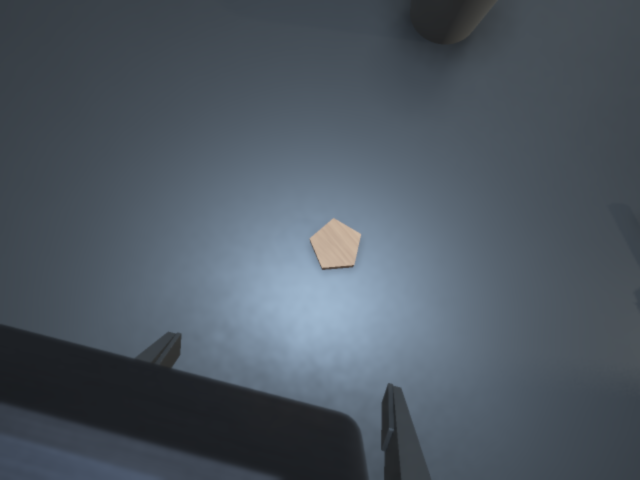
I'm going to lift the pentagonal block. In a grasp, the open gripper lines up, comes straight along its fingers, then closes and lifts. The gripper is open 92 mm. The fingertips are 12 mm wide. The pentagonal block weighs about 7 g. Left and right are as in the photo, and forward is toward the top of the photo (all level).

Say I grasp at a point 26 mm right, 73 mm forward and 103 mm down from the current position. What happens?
It's held firmly, and lifts cleanly.
